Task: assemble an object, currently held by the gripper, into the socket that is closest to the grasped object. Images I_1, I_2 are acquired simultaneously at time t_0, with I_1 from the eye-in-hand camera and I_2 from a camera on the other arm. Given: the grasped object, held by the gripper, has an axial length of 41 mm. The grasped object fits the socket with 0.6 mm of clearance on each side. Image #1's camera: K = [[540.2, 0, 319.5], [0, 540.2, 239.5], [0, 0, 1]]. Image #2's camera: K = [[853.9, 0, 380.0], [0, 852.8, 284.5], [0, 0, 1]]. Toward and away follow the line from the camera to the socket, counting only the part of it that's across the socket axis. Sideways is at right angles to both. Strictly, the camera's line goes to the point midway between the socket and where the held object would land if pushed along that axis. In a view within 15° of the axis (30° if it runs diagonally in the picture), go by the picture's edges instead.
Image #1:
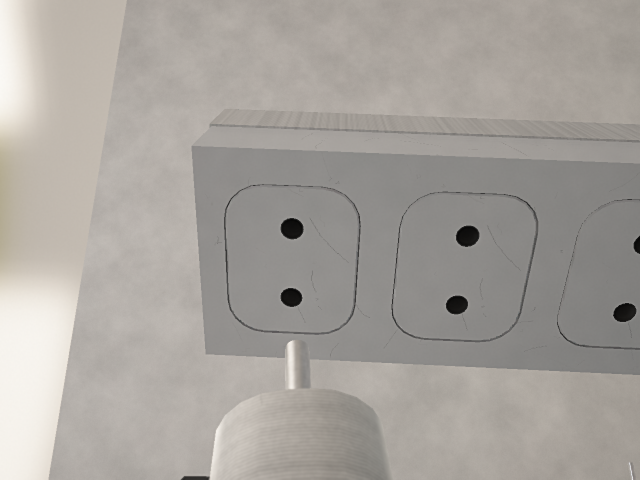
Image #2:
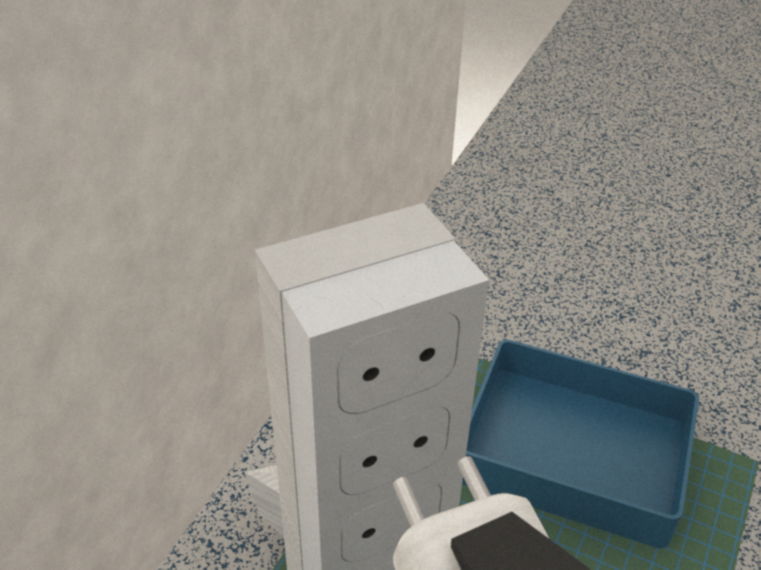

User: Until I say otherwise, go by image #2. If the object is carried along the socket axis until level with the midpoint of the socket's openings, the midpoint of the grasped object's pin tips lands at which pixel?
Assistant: [375, 382]
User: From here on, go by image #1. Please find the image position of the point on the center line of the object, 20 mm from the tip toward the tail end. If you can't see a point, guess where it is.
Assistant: [301, 475]
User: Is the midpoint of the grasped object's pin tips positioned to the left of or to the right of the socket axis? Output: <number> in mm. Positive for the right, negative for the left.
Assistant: 5.3
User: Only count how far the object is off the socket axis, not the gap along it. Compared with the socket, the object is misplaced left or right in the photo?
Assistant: Right
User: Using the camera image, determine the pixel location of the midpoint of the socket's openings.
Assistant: [291, 264]
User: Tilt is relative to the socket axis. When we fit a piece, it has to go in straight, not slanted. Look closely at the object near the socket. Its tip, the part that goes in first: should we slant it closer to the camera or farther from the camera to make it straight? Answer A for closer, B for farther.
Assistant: B
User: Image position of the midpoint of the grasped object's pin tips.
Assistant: [298, 385]
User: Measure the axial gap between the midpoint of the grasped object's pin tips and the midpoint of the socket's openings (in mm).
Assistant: 35.5 mm
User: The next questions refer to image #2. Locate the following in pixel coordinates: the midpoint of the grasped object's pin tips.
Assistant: [432, 470]
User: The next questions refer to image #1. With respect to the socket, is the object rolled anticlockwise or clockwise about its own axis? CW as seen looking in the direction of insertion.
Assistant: Anticlockwise
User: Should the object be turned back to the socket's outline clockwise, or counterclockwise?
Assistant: clockwise
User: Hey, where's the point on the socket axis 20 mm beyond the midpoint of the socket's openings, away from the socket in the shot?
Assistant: [283, 306]
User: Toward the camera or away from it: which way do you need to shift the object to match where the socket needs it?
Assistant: Toward
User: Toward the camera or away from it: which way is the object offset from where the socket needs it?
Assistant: Away
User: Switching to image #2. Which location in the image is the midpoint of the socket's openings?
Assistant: [399, 364]
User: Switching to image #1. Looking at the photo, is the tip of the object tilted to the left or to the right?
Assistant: To the left.
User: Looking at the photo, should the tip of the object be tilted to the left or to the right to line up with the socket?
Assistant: To the right.
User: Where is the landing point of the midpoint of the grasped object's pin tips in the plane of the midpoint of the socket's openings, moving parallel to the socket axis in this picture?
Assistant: [308, 293]
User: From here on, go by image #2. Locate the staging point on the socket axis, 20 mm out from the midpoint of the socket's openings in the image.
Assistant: [431, 410]
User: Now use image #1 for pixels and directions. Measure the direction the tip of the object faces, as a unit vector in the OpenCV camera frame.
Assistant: [-0.06, -0.49, 0.87]
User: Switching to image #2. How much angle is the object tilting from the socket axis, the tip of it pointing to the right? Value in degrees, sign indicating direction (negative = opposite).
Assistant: 7
